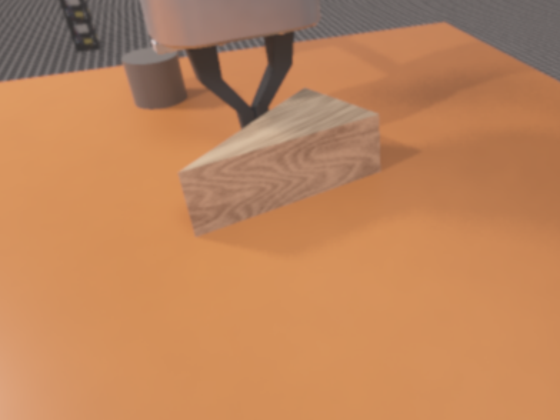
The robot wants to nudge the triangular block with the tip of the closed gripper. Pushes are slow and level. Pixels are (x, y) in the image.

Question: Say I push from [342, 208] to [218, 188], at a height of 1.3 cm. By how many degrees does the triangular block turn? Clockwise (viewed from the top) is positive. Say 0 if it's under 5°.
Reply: 23
